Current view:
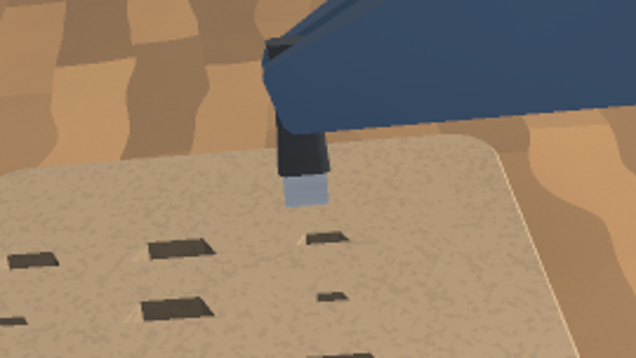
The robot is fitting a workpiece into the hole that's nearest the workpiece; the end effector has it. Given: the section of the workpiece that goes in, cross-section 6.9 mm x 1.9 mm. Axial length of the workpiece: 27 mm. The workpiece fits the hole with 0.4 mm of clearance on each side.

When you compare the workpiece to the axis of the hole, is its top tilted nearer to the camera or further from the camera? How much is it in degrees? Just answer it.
11° further

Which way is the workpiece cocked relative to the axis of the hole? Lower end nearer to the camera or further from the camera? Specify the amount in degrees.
11° nearer

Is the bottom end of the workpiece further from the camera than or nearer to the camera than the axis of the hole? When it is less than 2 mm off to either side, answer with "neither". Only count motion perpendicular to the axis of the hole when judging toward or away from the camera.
neither

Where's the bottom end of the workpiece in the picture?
(306, 203)

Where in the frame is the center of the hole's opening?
(322, 237)

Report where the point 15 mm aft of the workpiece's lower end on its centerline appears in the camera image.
(299, 114)

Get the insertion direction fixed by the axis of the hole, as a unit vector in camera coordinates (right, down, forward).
[0.09, 0.90, 0.42]

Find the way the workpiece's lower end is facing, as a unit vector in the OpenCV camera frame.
[0.09, 0.97, 0.24]

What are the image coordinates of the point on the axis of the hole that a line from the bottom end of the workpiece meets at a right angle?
(320, 202)

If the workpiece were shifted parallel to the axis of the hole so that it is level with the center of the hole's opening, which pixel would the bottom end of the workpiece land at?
(309, 238)
